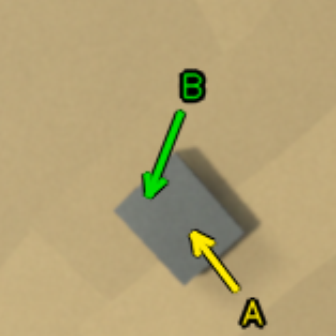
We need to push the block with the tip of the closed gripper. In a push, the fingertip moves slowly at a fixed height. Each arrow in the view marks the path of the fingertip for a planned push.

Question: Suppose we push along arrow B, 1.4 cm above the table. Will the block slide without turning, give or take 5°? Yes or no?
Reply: No
